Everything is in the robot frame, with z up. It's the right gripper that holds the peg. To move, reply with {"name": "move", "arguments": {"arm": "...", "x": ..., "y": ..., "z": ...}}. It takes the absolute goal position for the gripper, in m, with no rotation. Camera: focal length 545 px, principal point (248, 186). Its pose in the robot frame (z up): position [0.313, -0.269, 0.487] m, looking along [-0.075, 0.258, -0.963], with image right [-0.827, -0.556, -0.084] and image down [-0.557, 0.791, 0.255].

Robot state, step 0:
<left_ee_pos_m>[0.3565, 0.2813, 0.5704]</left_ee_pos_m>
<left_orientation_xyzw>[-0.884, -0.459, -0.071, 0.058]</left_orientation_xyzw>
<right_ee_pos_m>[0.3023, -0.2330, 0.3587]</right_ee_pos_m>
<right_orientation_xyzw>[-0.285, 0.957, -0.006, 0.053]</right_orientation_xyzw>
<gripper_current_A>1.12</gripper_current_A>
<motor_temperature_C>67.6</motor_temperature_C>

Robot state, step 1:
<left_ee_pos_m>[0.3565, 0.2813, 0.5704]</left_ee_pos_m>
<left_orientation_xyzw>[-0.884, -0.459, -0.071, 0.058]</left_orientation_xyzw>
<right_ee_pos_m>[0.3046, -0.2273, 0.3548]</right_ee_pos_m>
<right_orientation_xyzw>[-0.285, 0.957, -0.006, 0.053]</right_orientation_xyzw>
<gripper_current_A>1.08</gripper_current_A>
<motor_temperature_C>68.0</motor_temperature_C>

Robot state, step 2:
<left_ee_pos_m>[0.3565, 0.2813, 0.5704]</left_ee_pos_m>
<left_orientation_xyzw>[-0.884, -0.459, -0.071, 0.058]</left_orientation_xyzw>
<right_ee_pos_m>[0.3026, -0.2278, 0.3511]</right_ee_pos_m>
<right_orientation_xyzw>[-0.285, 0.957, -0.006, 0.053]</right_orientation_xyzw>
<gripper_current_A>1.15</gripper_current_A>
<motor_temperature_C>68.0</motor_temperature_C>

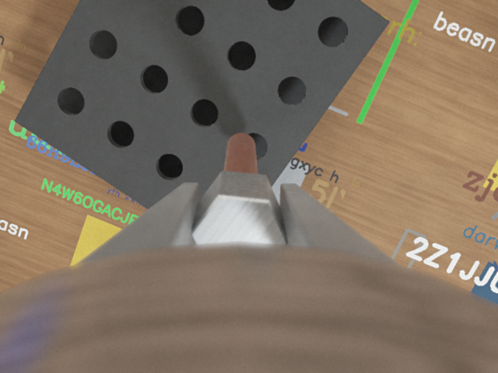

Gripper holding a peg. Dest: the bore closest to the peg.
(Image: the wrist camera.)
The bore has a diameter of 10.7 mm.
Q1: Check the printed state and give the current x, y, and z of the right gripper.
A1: [0.3026, -0.2278, 0.3511]

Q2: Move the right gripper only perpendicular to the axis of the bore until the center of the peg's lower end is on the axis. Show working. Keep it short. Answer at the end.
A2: Now at [0.3026, -0.2278, 0.3511]
Move by [-0.0041, -0.0007, 0.0000]
x: 0.3026 - 0.0041 = 0.2985
y: -0.2278 - 0.0007 = -0.2285
z: 0.3511 + 0.0000 = 0.3511
=> {"name": "move", "arguments": {"arm": "right", "x": 0.2985, "y": -0.2285, "z": 0.3511}}
